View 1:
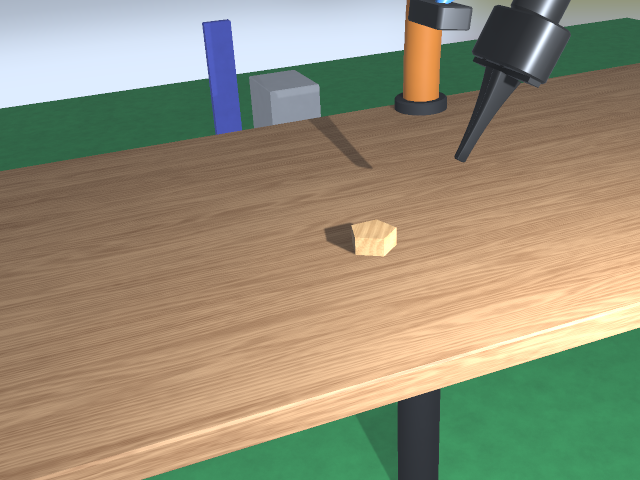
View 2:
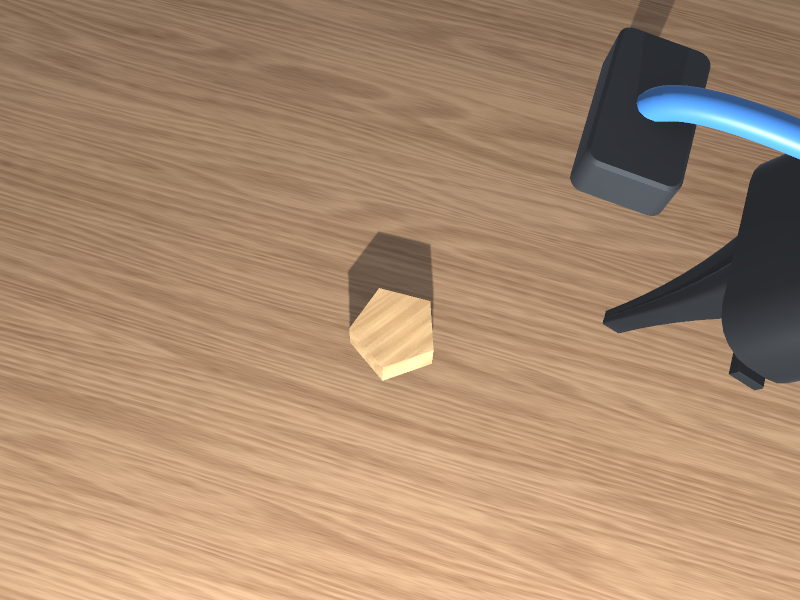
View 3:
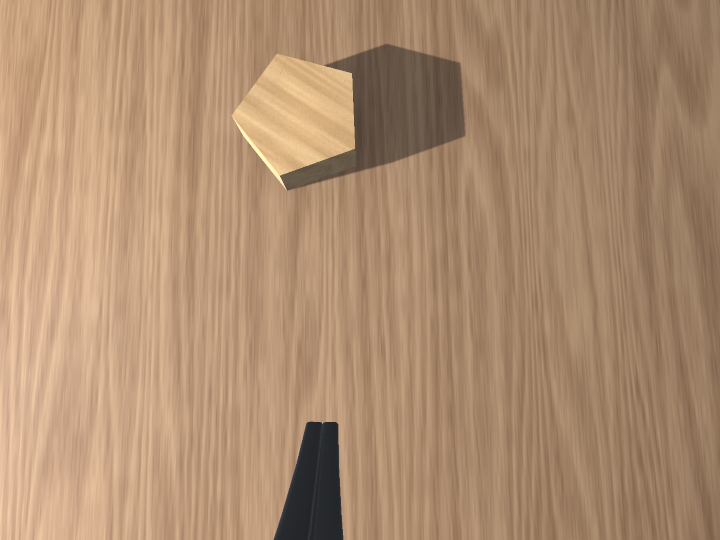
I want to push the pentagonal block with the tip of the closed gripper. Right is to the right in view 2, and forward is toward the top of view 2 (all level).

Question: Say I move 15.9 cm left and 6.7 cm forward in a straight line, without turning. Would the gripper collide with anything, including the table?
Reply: No.
